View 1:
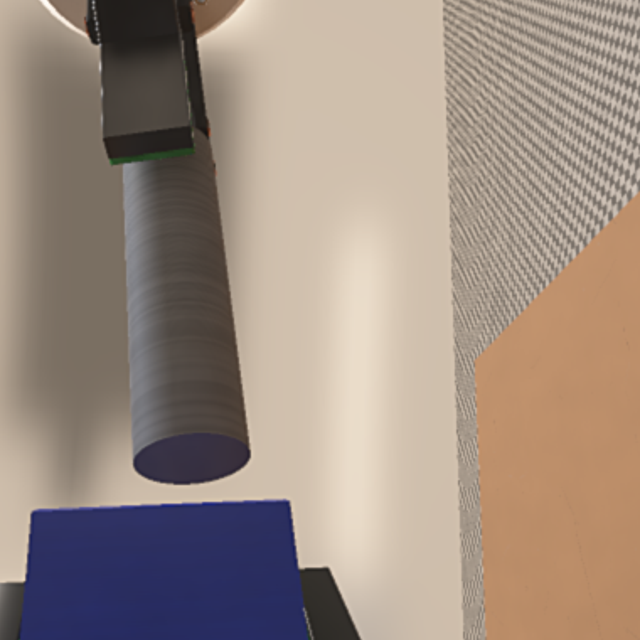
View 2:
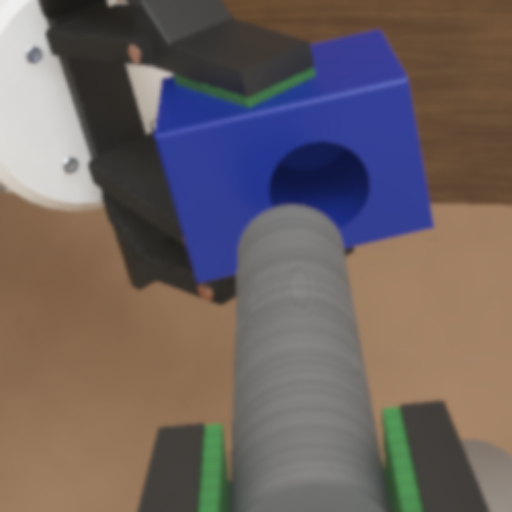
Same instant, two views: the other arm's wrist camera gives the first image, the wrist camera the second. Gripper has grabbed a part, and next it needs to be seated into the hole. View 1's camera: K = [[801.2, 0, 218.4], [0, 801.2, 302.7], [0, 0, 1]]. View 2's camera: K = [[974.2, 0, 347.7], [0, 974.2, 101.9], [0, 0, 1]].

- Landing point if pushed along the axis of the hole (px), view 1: (196, 558)

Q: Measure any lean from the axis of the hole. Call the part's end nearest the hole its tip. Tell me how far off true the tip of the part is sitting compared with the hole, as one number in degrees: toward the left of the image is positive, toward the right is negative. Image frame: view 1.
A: -2°

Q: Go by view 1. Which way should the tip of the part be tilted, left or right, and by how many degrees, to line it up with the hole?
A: Left, 2 degrees

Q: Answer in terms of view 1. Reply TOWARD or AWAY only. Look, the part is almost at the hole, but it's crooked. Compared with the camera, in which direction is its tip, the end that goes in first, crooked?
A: AWAY
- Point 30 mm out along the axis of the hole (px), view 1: (169, 420)
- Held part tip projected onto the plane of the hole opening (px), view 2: (284, 211)
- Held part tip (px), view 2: (290, 252)
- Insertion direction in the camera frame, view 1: [0.06, 0.78, -0.62]
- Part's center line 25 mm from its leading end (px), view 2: (296, 324)

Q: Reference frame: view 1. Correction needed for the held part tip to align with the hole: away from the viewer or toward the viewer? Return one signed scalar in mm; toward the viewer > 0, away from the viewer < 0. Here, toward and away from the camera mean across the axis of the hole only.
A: -8.1

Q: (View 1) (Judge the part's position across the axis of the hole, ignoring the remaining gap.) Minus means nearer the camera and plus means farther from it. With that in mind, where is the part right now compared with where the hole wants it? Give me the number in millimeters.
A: -8.1 mm
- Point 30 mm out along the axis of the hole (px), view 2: (337, 261)
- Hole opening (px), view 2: (319, 188)
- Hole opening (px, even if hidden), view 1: (174, 578)
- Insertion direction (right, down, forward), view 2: [-0.13, -0.35, 0.93]
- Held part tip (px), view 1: (192, 460)
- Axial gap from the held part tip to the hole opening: 17.2 mm
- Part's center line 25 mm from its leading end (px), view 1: (182, 338)

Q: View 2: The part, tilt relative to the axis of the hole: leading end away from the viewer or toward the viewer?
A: Away

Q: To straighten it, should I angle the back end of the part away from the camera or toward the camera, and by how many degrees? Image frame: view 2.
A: Away from the camera, 2 degrees
